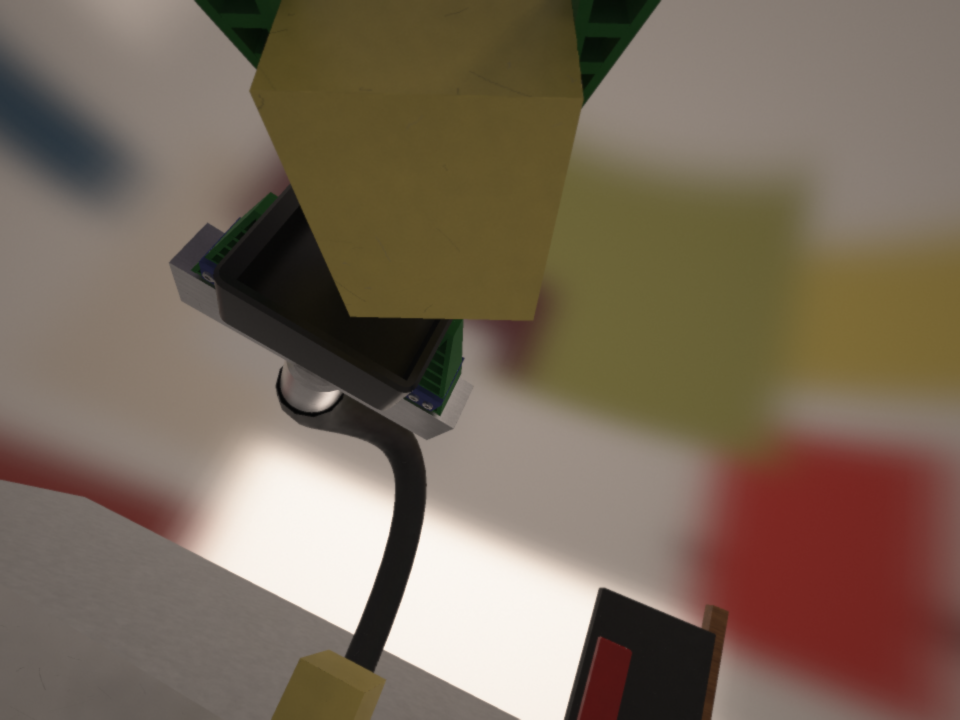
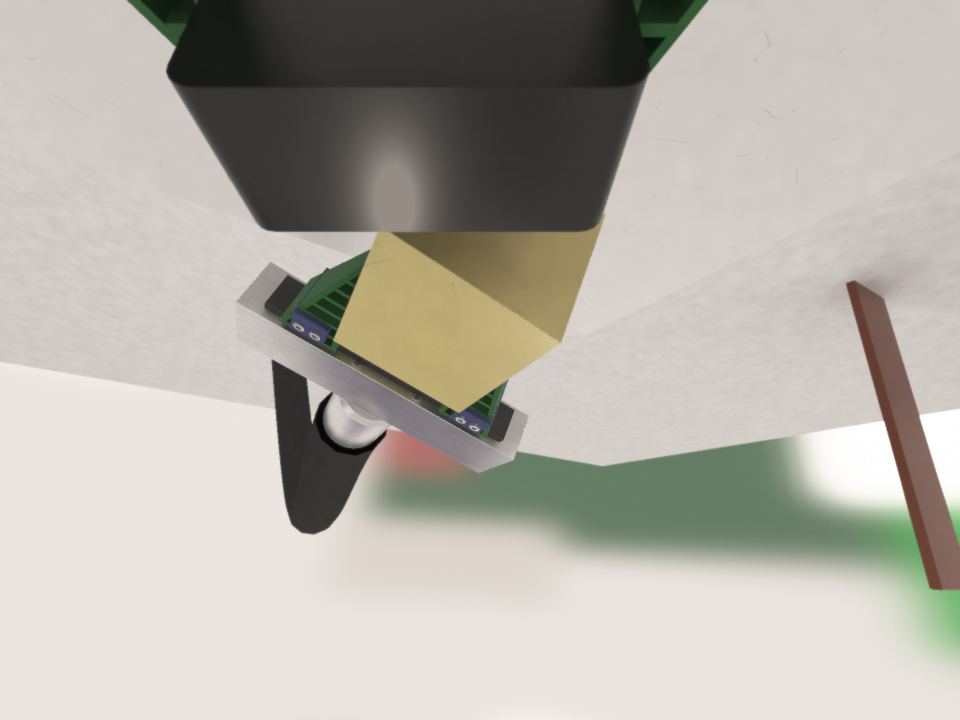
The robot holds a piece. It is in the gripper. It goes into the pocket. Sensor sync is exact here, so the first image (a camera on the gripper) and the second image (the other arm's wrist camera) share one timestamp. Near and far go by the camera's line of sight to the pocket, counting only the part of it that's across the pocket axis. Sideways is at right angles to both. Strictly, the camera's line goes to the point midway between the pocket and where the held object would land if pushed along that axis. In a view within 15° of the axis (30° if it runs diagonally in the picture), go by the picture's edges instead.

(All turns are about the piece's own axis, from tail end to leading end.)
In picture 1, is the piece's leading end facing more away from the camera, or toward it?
away
